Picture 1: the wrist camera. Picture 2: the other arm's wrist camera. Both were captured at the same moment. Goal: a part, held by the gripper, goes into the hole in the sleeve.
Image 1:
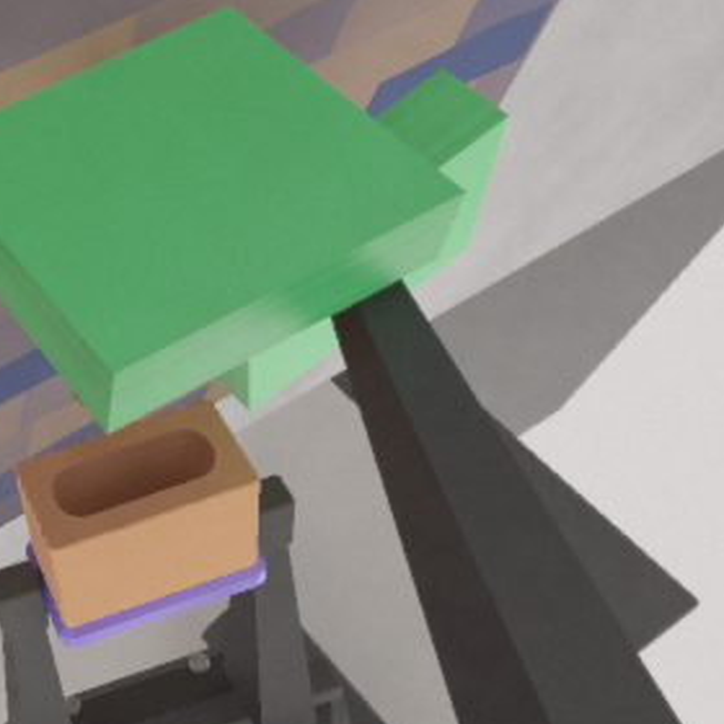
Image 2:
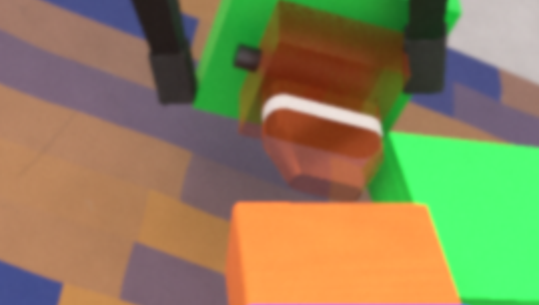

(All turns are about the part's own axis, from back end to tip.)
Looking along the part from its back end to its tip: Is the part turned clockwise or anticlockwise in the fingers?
anticlockwise
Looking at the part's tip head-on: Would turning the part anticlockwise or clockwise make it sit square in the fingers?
anticlockwise
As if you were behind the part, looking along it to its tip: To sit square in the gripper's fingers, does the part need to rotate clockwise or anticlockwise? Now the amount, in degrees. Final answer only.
clockwise, 25.8 degrees
